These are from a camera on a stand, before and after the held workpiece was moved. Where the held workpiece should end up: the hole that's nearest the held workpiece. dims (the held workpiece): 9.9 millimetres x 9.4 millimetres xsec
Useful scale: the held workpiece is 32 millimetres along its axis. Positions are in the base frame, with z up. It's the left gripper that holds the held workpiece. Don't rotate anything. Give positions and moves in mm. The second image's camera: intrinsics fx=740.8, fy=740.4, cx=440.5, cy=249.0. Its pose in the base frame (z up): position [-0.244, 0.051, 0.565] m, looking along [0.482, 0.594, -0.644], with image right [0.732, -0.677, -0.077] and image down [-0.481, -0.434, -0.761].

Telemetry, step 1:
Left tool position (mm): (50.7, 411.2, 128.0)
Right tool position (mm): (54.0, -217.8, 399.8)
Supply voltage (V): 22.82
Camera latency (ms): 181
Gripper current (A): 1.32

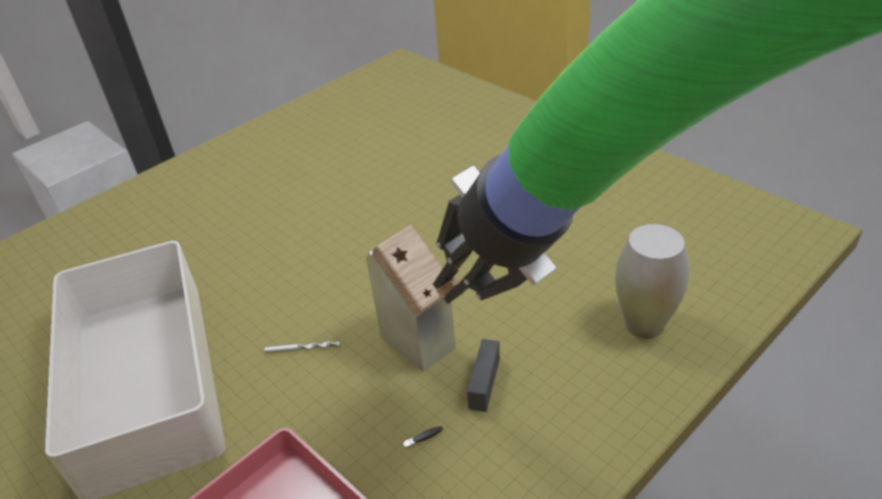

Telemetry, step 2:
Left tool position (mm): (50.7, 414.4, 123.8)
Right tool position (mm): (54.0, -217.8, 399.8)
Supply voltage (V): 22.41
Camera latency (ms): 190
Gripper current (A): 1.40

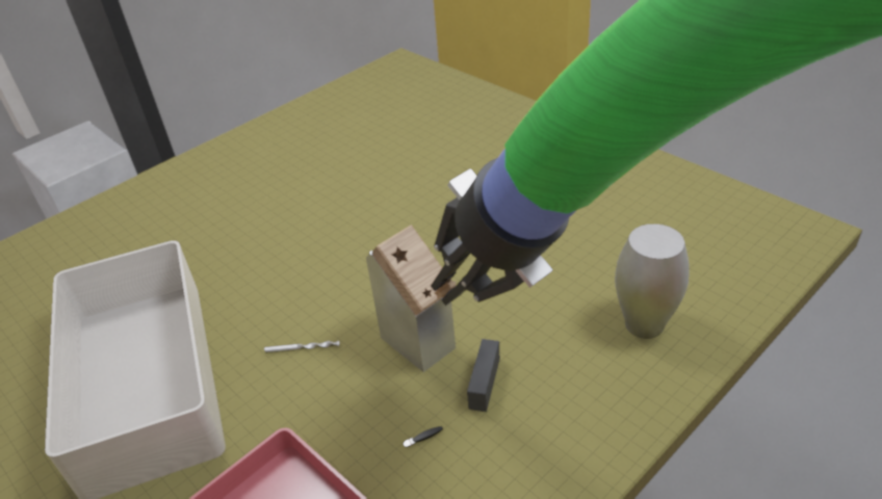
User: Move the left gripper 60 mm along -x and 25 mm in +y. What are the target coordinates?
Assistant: (-9.3, 439.4, 123.8)
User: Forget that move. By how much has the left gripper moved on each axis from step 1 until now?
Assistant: (0.0, 3.2, -4.2)
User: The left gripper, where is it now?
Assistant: (50.7, 414.4, 123.8)
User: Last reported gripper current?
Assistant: 1.40 A
